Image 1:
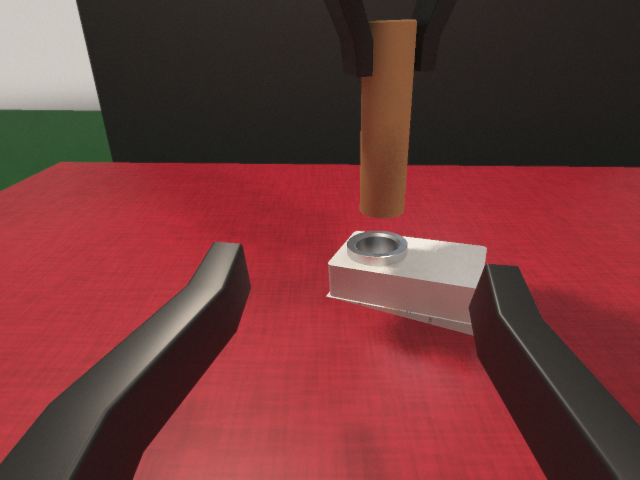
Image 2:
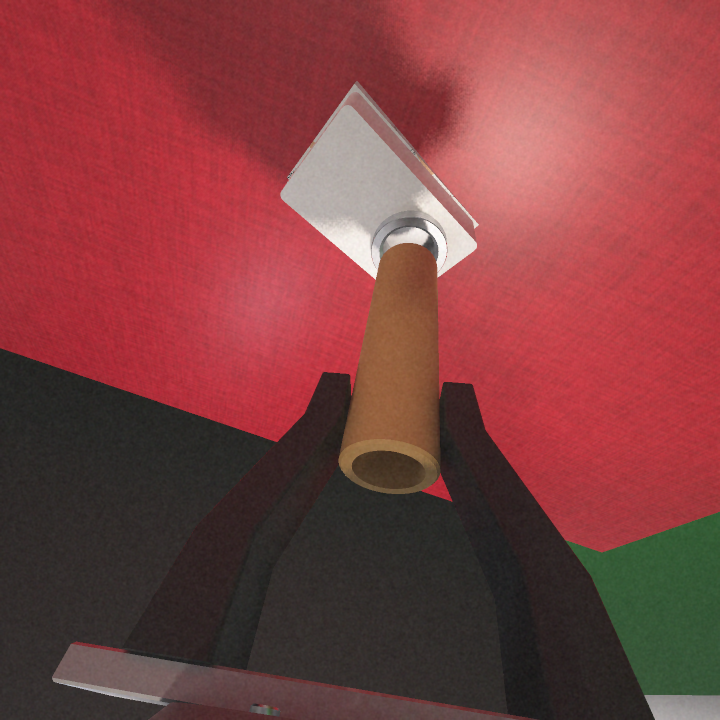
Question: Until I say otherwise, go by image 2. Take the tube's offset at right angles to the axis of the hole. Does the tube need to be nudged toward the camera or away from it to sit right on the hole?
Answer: Away from it
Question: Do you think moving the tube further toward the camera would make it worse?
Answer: Yes
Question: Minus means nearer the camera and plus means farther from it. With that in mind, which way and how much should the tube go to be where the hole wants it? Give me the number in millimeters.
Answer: +7.8 mm
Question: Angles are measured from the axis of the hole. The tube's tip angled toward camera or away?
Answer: away
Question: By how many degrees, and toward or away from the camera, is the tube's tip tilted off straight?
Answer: 3 degrees, away from the camera.
